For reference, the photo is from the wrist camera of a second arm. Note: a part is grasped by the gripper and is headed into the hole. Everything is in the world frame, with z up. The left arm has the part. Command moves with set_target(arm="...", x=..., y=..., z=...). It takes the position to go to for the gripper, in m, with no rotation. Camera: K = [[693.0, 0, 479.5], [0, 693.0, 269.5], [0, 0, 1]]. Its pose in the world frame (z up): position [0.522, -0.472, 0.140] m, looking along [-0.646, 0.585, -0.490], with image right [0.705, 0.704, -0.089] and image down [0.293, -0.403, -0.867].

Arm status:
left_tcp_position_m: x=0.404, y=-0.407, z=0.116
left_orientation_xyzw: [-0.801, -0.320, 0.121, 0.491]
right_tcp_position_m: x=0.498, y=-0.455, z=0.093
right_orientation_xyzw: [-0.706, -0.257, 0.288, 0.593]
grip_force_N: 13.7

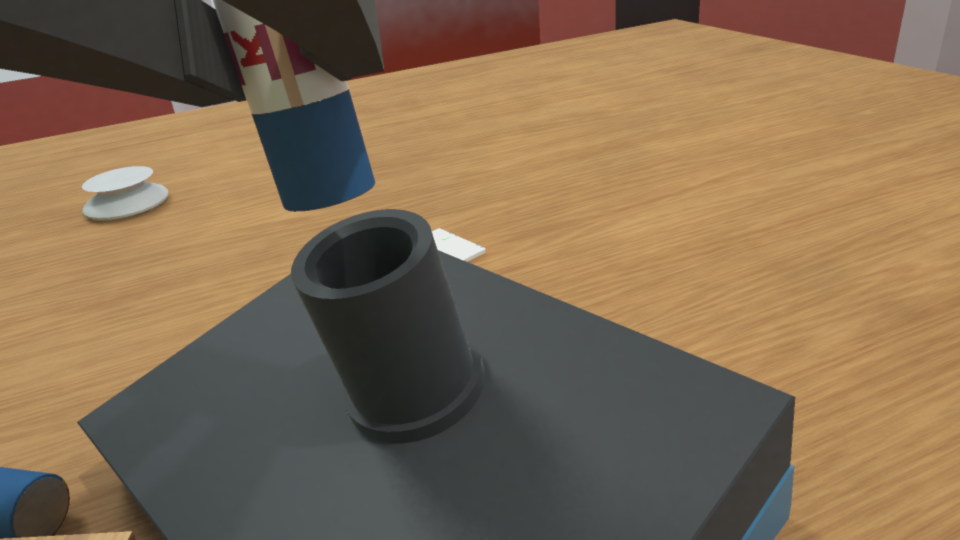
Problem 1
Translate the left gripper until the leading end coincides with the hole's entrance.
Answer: set_target(arm="left", x=0.405, y=-0.403, z=0.102)
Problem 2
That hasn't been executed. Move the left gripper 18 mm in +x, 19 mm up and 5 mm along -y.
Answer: set_target(arm="left", x=0.422, y=-0.412, z=0.135)
